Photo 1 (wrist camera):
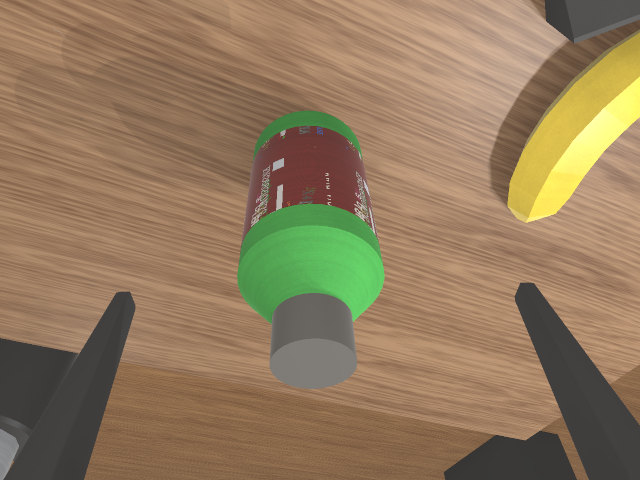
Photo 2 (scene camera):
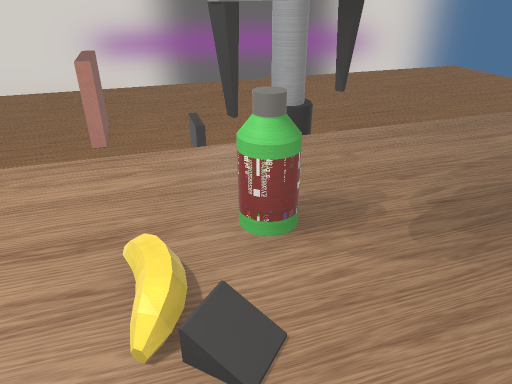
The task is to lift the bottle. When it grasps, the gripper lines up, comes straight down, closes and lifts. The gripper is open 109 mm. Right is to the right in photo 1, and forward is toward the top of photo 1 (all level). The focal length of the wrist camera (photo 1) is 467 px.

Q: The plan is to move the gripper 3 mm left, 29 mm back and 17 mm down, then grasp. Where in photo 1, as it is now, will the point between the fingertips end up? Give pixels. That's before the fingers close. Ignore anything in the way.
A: (315, 313)

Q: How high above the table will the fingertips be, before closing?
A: 101 mm

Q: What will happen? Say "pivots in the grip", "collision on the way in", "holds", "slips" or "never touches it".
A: holds

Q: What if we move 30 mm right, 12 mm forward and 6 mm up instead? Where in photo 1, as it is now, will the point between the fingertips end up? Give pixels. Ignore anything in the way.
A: (443, 277)

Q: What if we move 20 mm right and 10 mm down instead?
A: (393, 267)

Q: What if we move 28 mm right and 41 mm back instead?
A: (408, 371)

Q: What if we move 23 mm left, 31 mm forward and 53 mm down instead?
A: (249, 108)

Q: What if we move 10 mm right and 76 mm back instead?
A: (349, 423)

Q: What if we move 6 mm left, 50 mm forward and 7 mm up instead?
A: (301, 155)

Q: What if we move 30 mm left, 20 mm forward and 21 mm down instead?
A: (218, 194)

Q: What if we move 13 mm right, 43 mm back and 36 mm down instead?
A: (353, 299)
